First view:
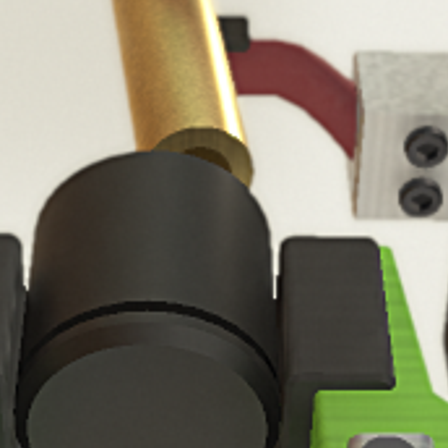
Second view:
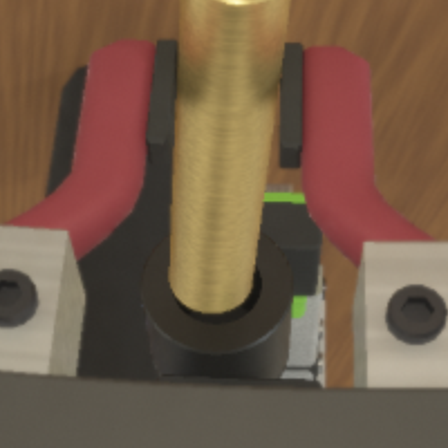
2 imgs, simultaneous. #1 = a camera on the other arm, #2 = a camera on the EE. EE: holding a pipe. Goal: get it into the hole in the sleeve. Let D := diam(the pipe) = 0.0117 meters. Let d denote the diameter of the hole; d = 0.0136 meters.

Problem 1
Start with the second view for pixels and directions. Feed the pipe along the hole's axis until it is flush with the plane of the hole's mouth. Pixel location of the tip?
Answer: (213, 309)

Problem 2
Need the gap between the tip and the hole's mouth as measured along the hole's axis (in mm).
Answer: 10.4 mm

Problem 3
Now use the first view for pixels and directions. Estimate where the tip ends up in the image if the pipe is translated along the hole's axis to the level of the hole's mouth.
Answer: (197, 241)

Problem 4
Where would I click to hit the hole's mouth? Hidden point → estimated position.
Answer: (153, 243)

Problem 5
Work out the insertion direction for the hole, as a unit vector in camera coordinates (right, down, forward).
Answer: [0.04, 0.64, -0.77]

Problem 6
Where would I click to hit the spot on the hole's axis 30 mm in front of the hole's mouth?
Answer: (158, 67)

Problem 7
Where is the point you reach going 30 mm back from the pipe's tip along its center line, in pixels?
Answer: (166, 30)

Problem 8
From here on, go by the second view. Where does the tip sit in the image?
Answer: (210, 278)

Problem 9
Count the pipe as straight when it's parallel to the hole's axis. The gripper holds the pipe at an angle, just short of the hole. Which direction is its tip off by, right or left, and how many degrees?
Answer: Left, 5 degrees

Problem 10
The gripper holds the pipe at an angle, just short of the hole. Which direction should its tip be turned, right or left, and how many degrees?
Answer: Right, 5 degrees

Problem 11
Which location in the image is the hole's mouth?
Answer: (216, 284)

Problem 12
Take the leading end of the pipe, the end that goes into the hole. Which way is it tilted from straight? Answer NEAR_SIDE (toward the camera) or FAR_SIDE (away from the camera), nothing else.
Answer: NEAR_SIDE

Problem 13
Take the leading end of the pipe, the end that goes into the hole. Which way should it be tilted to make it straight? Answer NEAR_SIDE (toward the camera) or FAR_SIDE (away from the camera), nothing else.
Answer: FAR_SIDE

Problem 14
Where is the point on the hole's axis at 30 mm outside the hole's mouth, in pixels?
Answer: (210, 179)

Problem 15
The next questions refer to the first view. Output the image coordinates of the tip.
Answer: (197, 175)

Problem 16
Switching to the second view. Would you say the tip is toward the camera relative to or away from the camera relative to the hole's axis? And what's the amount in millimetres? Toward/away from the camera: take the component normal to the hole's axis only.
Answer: toward, 4.3 mm
